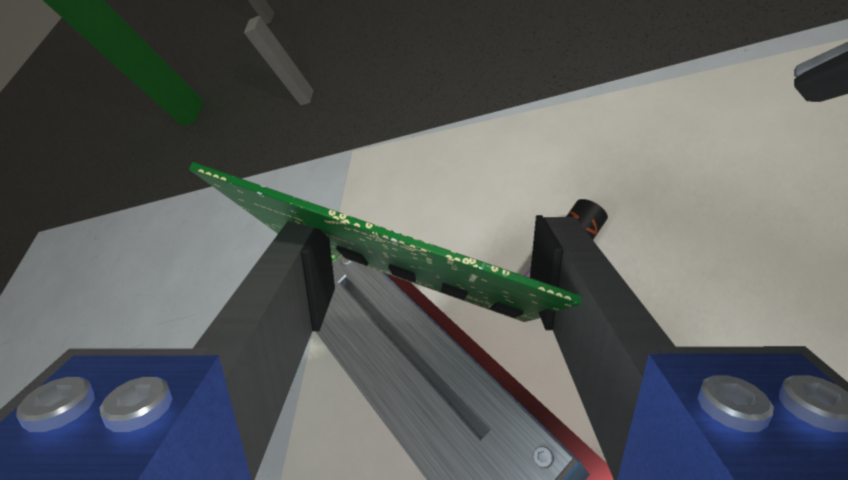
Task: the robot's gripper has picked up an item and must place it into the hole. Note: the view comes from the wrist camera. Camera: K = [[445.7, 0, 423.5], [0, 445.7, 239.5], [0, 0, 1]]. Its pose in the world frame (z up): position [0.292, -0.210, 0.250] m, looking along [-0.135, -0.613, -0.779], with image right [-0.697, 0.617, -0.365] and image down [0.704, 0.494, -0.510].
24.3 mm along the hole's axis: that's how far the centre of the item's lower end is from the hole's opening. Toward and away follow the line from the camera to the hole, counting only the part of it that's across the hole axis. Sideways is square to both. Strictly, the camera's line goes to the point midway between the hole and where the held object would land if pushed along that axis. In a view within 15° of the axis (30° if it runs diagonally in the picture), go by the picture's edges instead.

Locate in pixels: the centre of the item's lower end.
(400,275)

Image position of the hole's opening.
(401,343)

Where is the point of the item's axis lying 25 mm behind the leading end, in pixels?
(393,259)

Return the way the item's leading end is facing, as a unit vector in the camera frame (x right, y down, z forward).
[0.02, 0.23, 0.97]

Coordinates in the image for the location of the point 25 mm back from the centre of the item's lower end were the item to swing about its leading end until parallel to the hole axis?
(360,231)

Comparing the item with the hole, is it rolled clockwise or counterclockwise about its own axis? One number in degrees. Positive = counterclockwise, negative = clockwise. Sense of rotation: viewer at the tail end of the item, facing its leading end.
25

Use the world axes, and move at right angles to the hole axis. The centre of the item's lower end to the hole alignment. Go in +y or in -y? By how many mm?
+y, 2 mm

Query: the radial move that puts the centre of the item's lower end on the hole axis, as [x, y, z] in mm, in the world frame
[15.0, 1.9, 0.0]

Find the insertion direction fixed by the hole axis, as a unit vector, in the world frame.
[0.00, 0.00, -1.00]

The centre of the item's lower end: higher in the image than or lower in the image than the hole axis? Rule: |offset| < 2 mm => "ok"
Higher

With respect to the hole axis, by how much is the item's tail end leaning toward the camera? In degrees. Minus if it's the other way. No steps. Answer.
28

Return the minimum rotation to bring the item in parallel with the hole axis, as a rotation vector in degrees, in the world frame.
[28, 1, 0]

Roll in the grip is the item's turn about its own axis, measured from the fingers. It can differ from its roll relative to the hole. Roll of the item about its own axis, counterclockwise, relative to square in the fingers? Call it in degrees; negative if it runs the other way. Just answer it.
-20
